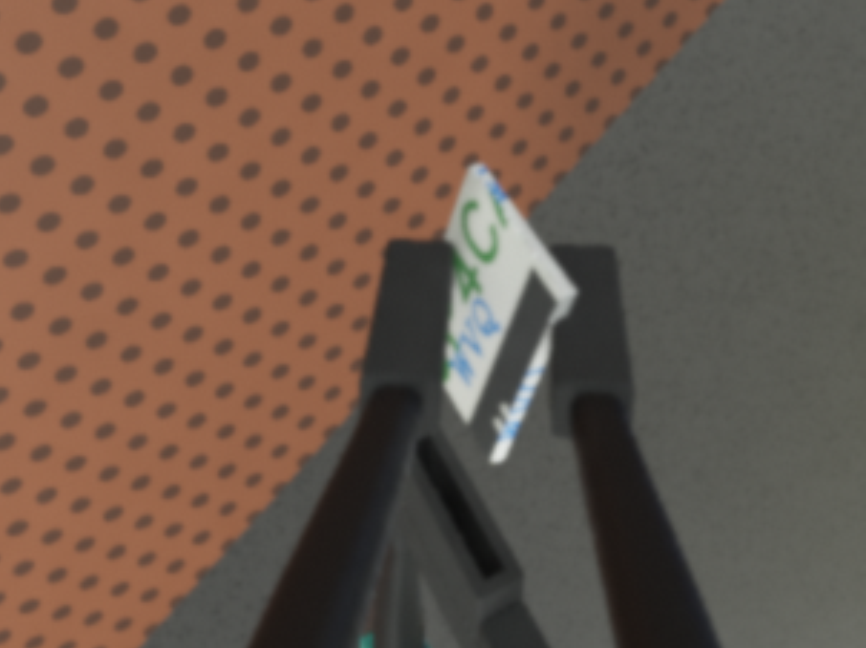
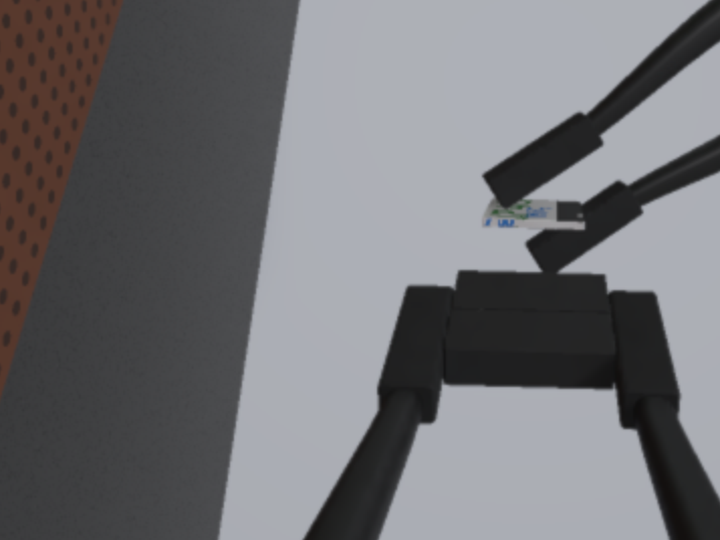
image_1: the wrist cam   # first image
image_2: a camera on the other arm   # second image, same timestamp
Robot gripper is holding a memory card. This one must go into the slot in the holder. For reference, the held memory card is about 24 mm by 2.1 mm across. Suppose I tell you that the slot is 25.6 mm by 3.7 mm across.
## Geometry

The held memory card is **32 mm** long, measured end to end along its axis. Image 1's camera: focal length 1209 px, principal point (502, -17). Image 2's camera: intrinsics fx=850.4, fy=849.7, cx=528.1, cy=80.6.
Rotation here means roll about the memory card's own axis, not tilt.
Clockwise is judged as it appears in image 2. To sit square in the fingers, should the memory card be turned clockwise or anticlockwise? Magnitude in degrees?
anticlockwise, 32°
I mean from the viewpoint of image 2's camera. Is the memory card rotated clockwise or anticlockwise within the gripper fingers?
clockwise
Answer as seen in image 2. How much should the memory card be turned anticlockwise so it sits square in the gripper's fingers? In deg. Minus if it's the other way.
32
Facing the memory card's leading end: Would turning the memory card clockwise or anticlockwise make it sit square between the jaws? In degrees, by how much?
anticlockwise, 32°
